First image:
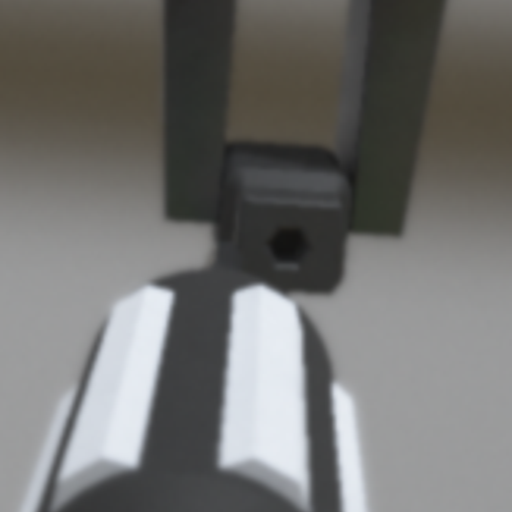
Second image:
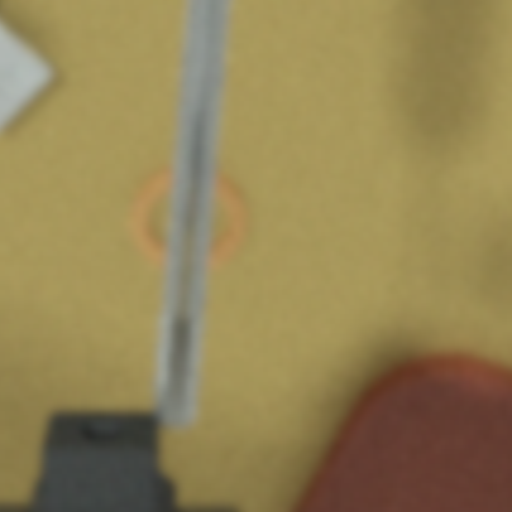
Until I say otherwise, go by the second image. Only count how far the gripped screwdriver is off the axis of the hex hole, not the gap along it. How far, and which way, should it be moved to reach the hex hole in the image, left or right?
6.2 mm left
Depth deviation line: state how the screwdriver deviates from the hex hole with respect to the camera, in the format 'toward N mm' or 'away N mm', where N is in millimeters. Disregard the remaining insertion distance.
away 1.2 mm
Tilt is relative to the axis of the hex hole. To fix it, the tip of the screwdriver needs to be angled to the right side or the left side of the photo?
It needs to be angled to the right side.
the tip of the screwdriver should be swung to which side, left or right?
right
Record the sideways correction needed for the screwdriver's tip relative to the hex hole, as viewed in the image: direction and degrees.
Right, 4°
